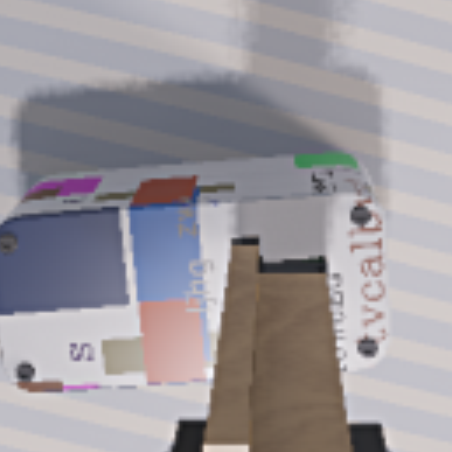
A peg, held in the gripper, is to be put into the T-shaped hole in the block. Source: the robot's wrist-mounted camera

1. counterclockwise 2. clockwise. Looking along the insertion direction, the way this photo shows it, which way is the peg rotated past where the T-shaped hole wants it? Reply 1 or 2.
2
